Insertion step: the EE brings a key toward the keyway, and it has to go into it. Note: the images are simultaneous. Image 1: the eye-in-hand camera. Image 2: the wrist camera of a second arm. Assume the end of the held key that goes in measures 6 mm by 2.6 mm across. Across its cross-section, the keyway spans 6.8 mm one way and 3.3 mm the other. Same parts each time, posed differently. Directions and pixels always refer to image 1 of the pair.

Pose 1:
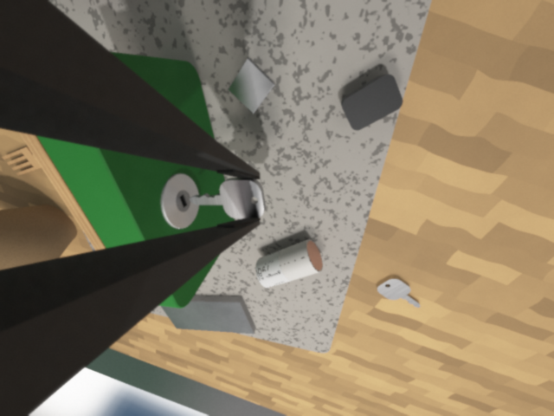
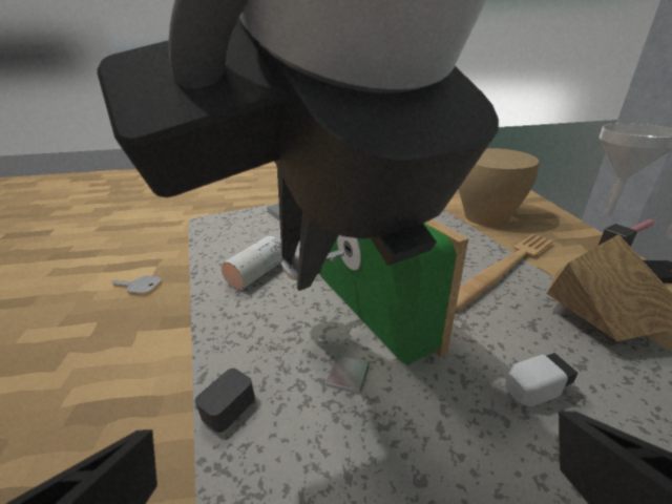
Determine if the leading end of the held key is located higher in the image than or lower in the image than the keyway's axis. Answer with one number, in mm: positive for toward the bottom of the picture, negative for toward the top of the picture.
-1.1

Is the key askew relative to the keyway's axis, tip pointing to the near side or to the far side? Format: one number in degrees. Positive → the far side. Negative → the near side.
0

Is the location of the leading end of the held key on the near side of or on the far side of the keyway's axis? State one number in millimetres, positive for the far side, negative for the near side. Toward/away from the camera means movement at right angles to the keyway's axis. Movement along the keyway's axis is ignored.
1.7

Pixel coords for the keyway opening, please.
[183, 201]

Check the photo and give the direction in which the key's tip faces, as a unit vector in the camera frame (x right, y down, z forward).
[-0.98, 0.00, 0.22]

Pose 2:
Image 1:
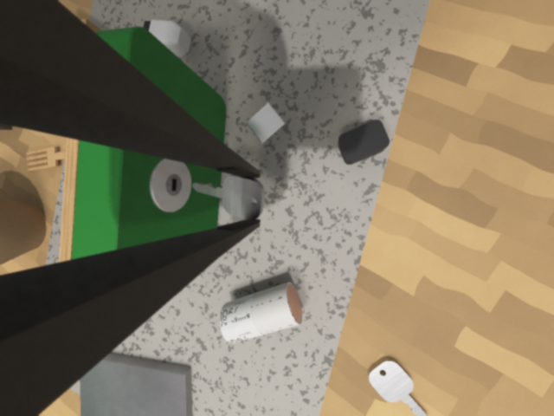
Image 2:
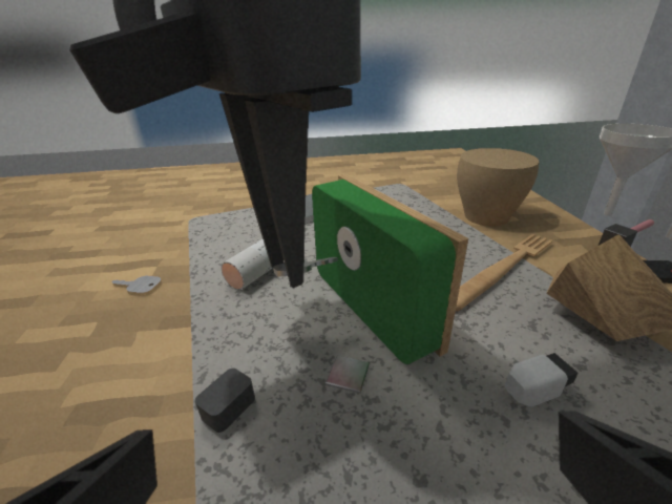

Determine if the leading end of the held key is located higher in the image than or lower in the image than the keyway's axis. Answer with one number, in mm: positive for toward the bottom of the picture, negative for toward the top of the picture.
-1.1

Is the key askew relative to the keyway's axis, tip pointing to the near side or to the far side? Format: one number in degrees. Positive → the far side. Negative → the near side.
2

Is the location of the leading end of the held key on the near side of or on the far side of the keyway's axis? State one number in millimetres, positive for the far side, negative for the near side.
4.4

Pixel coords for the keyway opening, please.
[174, 184]

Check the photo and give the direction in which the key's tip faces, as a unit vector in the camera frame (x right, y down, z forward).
[-0.94, -0.24, 0.25]

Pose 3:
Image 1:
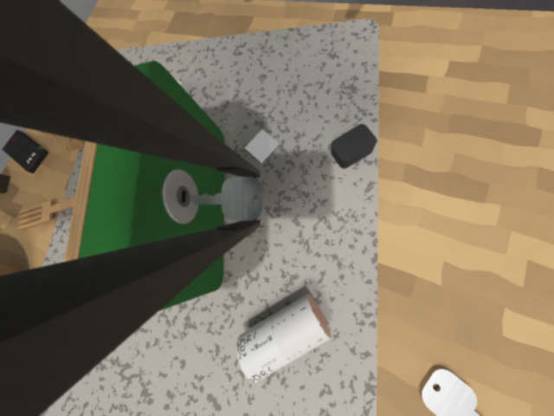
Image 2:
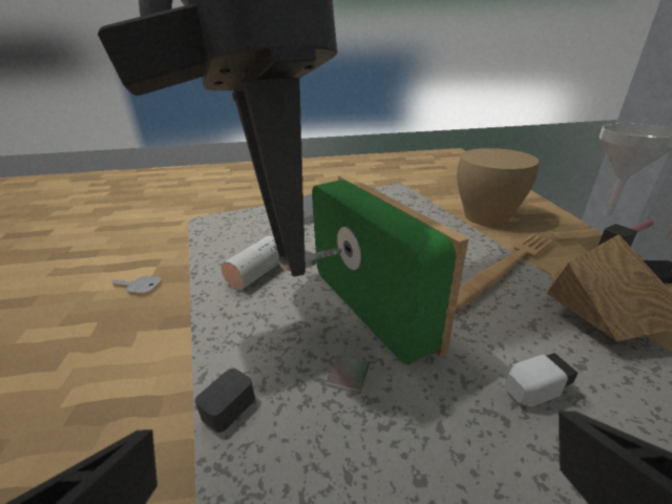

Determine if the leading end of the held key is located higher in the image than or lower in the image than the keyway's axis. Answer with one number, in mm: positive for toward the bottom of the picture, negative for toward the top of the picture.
1.8

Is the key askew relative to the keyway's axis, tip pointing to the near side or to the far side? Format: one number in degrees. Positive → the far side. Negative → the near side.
2

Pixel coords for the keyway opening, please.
[183, 196]

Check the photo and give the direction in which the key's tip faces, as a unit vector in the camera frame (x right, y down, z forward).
[-0.98, 0.00, 0.22]

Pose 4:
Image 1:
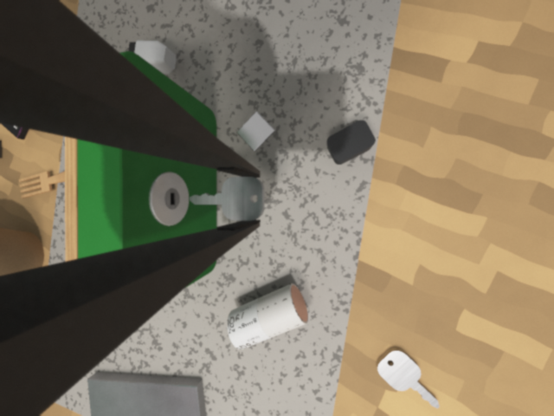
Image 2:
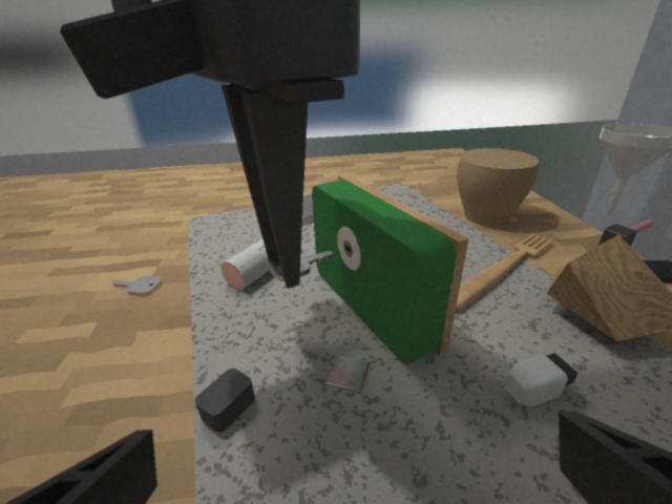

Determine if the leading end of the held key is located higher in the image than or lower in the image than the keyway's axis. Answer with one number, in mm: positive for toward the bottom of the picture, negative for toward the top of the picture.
0.0

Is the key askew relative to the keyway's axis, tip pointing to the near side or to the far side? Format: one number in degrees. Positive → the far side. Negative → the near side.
0

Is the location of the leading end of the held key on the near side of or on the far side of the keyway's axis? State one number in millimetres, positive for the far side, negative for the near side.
0.0

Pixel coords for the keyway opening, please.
[172, 198]

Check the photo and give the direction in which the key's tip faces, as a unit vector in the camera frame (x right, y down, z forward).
[-0.98, 0.00, 0.22]

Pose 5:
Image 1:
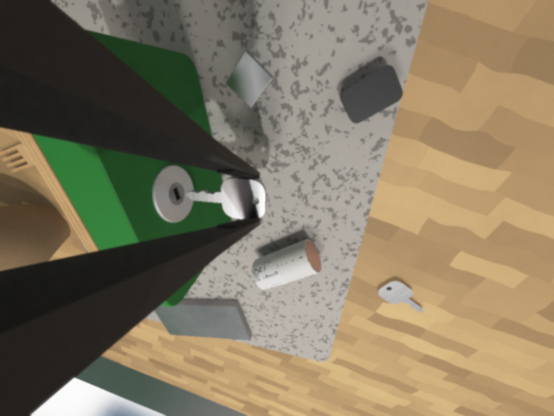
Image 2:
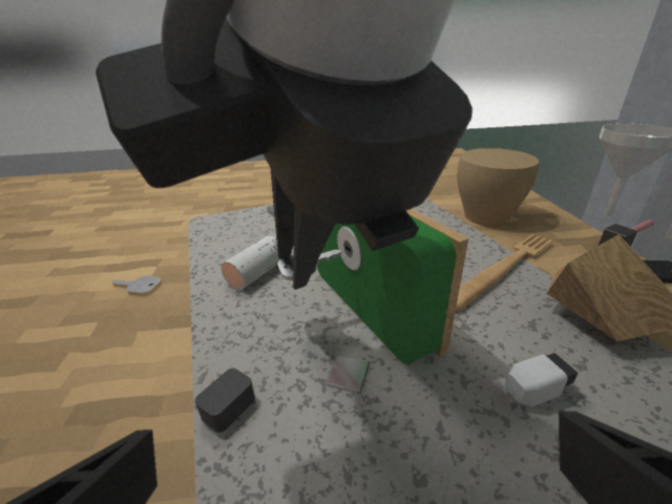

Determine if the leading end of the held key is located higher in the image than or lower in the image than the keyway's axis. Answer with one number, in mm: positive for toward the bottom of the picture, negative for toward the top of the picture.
0.0

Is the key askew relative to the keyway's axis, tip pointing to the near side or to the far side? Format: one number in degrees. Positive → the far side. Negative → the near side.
-8

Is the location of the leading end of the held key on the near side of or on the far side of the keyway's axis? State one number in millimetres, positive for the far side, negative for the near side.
1.2

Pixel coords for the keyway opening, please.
[176, 193]

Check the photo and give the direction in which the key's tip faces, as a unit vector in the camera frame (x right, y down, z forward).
[-0.99, -0.08, 0.08]
